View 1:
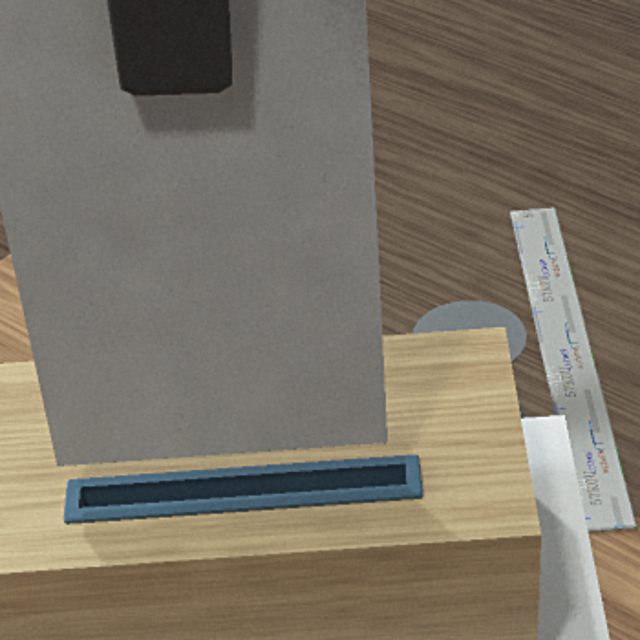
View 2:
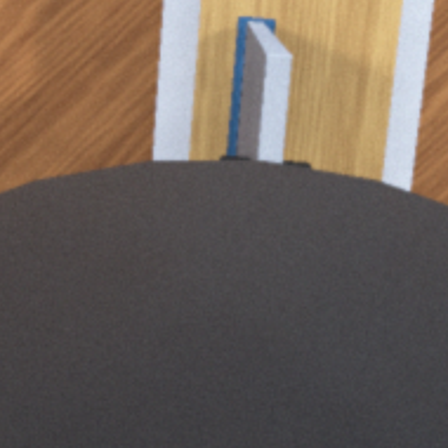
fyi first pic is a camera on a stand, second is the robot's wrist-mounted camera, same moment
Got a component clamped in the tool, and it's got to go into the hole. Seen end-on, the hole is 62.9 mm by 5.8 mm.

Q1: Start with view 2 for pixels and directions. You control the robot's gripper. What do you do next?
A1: Tilt the component's back end 4 degrees to the left, pivoting on its leading end. Shift the component 2.7 mm toward the bottom of the picture. Then guide it straight in.
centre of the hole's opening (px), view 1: [242, 485]
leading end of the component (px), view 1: [222, 447]
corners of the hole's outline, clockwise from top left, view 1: [80, 487], [405, 463], [407, 484], [78, 508]
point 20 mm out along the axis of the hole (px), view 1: [231, 408]
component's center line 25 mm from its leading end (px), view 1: [208, 338]
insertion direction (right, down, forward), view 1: [0.06, 0.71, 0.71]
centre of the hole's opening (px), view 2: [247, 130]
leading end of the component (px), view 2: [246, 127]
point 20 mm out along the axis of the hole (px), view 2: [244, 142]
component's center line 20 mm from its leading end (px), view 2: [249, 140]
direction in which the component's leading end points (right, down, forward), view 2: [-0.10, -0.19, 0.98]
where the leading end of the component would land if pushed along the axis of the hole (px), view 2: [247, 121]
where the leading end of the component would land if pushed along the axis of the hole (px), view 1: [228, 486]
